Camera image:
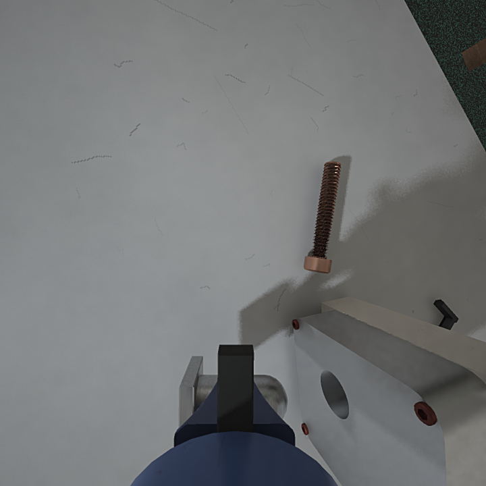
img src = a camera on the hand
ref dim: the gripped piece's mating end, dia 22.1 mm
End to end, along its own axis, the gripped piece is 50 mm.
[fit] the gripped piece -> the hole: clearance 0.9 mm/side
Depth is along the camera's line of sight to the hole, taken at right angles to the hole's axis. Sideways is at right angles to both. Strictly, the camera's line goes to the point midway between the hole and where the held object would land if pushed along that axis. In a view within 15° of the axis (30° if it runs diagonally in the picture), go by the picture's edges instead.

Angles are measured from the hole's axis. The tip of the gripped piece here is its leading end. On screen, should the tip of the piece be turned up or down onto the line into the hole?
up

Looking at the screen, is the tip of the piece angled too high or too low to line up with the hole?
Too low

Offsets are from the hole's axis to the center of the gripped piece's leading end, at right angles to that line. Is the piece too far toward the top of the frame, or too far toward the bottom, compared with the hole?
Too far toward the top

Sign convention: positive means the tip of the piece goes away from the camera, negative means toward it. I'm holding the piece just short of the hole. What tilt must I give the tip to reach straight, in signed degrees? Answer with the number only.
9

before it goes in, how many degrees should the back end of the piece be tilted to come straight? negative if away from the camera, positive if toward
+9°

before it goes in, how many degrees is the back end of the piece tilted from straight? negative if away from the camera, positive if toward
-9°

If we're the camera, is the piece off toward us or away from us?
toward us

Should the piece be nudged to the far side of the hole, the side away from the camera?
Yes
